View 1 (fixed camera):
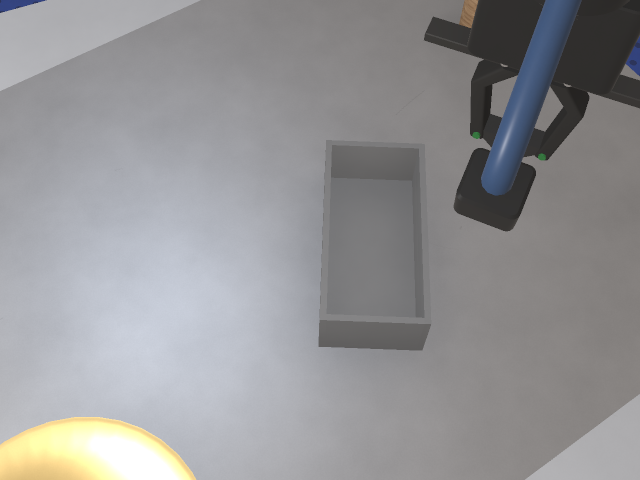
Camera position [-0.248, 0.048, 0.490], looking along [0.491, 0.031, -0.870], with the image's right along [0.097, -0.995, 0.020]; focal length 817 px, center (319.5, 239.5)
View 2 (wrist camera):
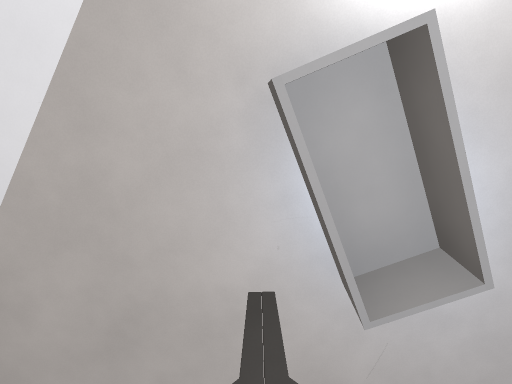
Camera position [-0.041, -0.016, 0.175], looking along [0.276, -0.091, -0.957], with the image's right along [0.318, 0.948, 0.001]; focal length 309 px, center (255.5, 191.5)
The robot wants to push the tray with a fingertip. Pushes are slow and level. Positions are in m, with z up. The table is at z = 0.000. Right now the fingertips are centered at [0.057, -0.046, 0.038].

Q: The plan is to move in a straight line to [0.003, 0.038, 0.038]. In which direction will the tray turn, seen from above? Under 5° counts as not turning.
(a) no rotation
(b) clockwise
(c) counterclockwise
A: b

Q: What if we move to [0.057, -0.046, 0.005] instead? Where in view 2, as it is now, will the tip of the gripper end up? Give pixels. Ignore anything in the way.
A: [260, 269]

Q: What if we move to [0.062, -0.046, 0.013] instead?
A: [263, 284]

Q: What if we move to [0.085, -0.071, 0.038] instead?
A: [235, 356]

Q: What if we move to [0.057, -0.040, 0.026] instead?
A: [271, 286]

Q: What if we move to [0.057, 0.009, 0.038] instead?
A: [365, 273]

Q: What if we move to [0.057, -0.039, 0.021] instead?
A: [271, 281]
